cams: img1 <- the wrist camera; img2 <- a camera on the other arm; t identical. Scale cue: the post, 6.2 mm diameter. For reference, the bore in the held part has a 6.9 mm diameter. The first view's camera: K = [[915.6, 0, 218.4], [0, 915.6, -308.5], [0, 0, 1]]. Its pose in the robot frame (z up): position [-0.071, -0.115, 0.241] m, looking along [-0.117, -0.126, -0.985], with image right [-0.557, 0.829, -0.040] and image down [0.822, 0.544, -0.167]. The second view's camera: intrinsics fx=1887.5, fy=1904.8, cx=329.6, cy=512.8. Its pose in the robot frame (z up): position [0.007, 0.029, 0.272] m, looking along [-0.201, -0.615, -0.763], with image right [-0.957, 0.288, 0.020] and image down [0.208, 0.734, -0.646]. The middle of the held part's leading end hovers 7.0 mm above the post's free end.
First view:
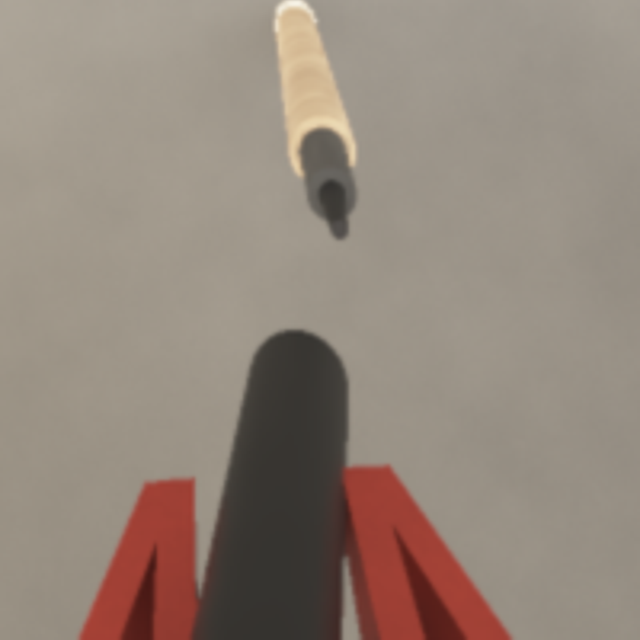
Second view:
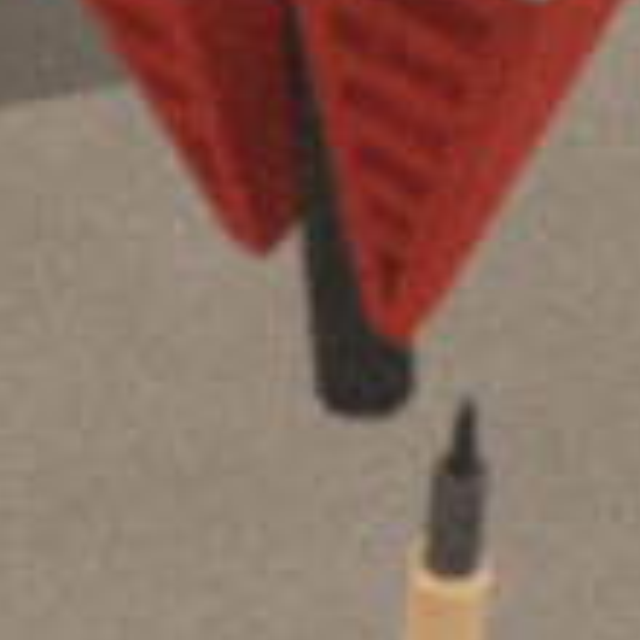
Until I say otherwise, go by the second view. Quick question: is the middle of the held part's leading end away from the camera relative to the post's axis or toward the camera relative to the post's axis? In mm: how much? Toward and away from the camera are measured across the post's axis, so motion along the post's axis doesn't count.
Toward, 6.0 mm

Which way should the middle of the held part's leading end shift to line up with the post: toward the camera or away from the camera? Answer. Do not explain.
Away

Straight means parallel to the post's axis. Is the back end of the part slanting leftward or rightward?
It slants leftward.

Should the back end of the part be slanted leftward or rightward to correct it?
It should be slanted rightward.

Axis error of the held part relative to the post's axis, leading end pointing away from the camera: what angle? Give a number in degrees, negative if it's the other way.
-3.6

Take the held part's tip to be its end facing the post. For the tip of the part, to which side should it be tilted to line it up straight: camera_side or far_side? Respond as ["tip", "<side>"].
["tip", "far_side"]
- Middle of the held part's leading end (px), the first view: (298, 383)
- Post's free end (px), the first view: (339, 229)
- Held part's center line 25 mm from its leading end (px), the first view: (271, 602)
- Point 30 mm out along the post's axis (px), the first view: (378, 409)
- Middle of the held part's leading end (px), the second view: (366, 388)
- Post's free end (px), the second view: (468, 402)
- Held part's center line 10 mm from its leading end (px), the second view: (359, 303)
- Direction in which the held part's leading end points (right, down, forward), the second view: [0.07, 0.70, 0.71]
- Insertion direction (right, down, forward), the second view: [-0.02, 0.65, 0.76]
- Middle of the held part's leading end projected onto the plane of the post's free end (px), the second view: (363, 440)
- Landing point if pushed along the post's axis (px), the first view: (295, 342)

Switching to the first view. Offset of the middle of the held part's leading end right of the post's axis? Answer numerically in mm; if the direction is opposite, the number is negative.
-6.0

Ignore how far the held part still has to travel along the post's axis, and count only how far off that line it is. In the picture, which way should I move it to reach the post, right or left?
right
